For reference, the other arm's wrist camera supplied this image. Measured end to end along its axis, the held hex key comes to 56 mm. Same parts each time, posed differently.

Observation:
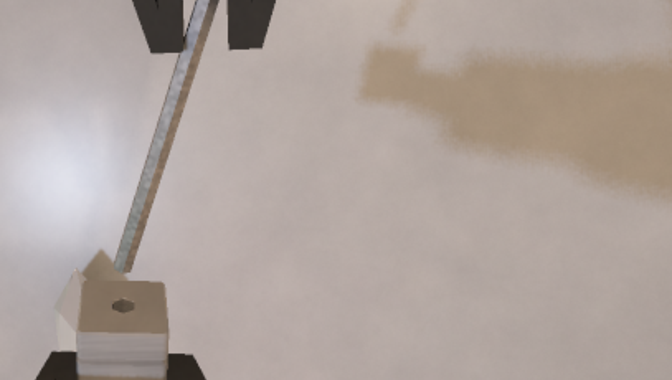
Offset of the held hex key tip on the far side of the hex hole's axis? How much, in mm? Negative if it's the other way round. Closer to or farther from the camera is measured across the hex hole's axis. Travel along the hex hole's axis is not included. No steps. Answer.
+2.4
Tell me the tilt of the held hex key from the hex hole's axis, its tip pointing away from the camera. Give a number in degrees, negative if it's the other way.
0

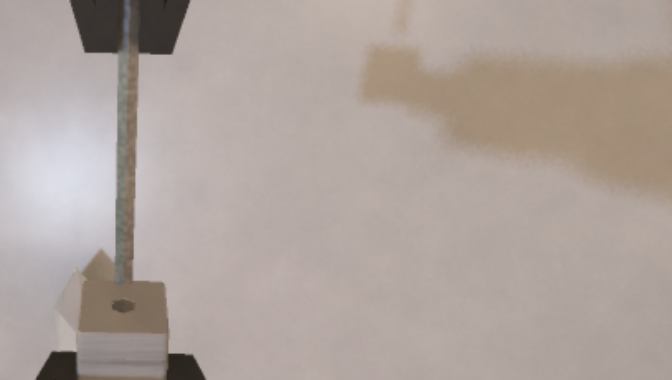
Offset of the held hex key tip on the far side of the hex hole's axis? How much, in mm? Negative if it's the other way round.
0.0
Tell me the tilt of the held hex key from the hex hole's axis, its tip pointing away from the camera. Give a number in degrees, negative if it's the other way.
0

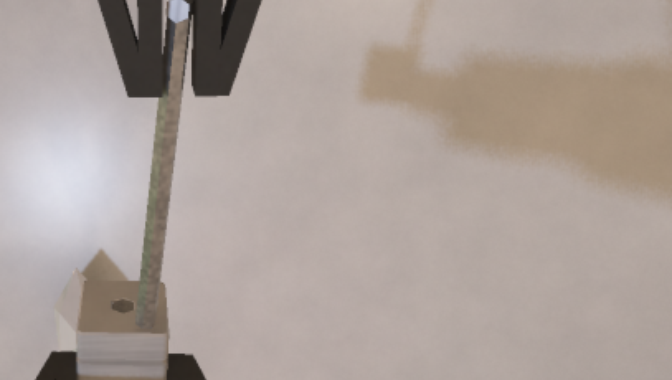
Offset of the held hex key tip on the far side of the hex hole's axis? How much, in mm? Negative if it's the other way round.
-5.6
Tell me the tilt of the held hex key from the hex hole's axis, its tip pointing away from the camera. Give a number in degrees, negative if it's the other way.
0

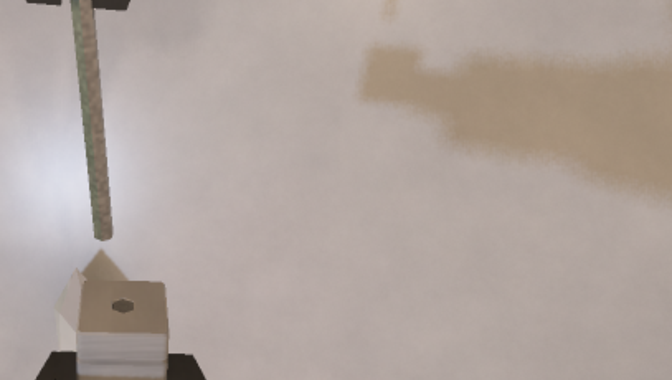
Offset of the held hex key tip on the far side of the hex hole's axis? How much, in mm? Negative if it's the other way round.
+4.8
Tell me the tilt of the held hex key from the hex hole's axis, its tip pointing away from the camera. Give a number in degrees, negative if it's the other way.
+5

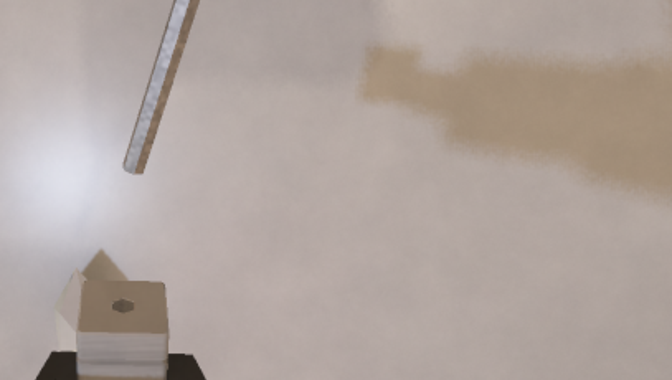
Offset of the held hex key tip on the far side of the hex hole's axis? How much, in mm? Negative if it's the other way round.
-6.1
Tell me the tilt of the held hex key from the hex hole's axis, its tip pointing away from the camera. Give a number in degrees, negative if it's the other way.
+1
